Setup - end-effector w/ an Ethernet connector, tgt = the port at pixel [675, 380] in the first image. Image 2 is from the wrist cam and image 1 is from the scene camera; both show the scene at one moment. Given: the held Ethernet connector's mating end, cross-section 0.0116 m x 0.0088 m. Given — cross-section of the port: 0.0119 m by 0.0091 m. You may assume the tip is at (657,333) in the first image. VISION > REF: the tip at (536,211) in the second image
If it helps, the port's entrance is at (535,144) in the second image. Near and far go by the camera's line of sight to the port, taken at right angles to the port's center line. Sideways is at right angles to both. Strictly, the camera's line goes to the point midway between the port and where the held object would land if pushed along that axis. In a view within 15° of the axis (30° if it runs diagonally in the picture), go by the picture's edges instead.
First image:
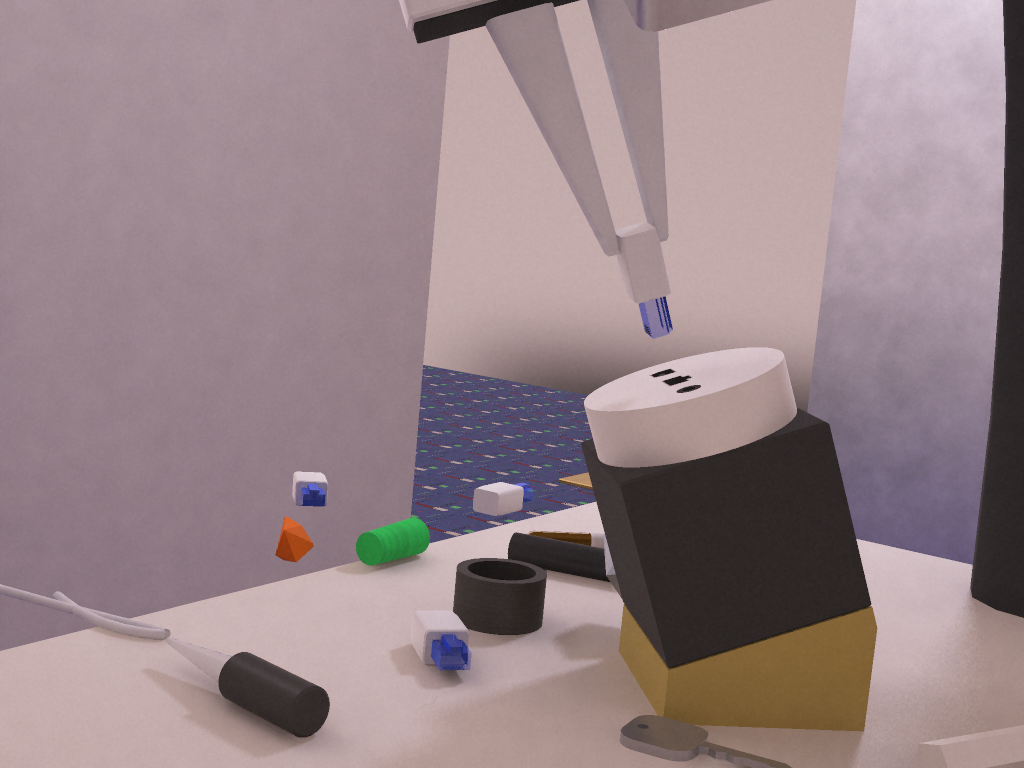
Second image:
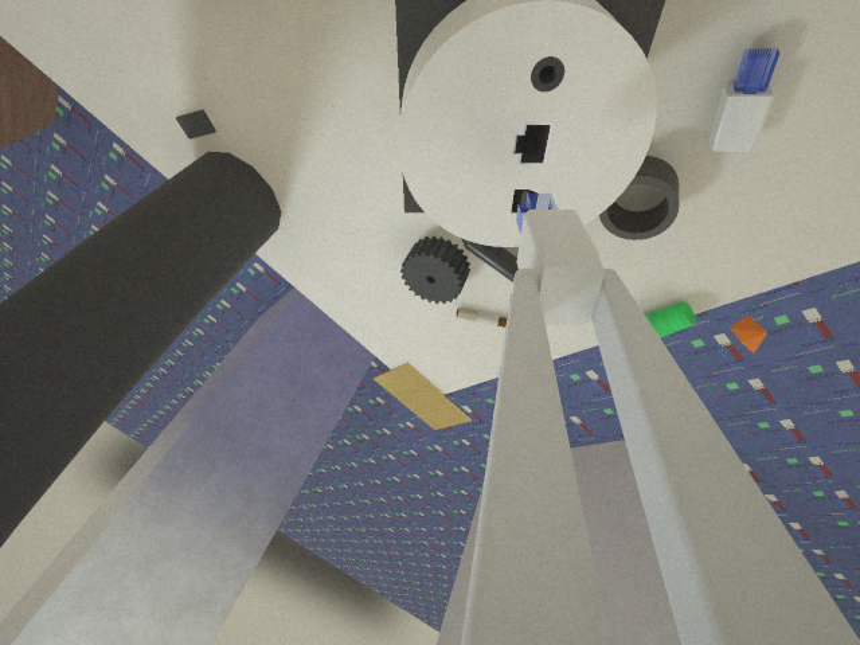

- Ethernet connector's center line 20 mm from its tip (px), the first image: (645,282)
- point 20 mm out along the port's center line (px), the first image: (661,328)
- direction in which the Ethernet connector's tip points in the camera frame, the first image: [0.24, 0.93, 0.28]
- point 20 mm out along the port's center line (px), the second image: (547,180)
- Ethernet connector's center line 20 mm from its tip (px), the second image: (550,248)
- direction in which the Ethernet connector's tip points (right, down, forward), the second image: [0.00, -0.65, 0.76]
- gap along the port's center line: 16.6 mm
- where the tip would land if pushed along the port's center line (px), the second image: (527,181)
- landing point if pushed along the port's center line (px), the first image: (668,375)
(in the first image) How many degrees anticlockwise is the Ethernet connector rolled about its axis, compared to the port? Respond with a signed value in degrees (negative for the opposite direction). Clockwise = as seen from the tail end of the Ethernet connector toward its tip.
0
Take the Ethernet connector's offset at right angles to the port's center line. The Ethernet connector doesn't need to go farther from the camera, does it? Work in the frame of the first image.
No, it doesn't.
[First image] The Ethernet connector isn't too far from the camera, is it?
Yes, it is.
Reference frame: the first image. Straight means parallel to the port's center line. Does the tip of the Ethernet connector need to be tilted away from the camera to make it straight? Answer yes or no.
no
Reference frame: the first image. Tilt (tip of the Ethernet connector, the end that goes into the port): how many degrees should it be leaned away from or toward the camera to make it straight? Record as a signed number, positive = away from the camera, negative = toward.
-6°
